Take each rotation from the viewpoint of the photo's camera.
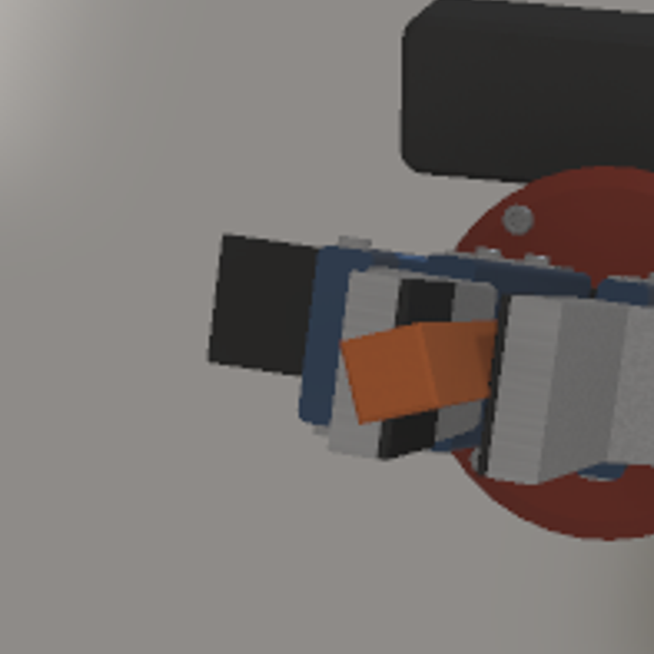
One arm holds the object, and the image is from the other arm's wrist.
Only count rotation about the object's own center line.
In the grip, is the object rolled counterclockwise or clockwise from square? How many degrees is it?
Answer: 21 degrees counterclockwise
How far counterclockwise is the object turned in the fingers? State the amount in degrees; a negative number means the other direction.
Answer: 21
